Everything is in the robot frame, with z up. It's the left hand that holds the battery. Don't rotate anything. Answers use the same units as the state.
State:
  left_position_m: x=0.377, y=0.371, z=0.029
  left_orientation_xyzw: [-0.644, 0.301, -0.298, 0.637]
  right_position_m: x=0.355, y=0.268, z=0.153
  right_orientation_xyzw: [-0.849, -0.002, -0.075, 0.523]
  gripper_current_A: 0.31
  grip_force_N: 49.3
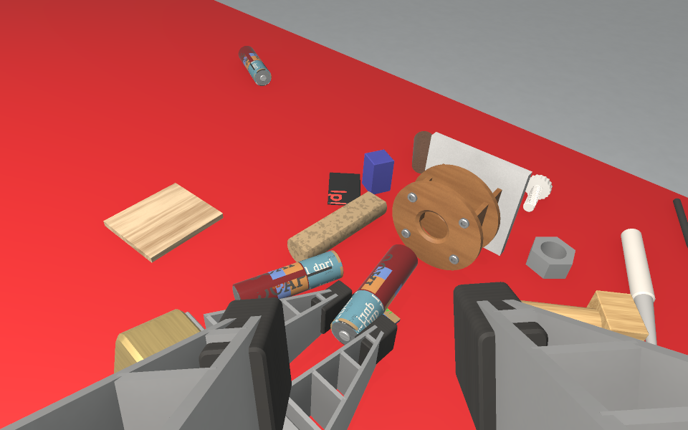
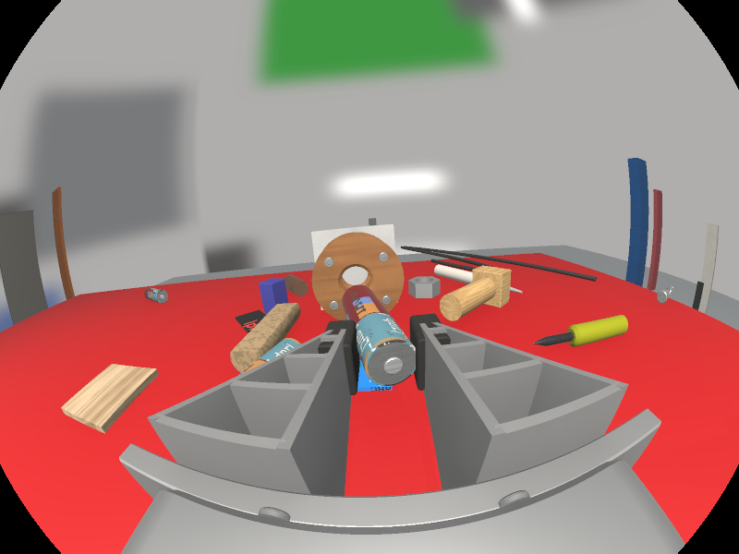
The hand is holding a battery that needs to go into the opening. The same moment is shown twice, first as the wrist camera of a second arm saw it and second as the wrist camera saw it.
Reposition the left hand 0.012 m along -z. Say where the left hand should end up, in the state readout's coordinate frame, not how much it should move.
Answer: x=0.377, y=0.371, z=0.017
